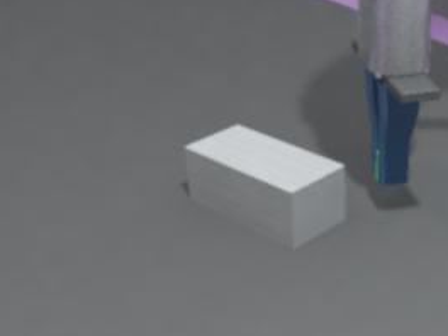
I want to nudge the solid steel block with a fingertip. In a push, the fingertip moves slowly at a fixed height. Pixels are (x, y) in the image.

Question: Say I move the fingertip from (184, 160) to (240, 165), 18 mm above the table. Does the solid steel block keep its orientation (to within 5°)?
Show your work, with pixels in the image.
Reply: In the image, it goes mostly right.
The center of mass is at (264, 183).
The push's line passes above the center of mass.
Pushing right, above the center of mass, turns it clockwise.
Answer: No
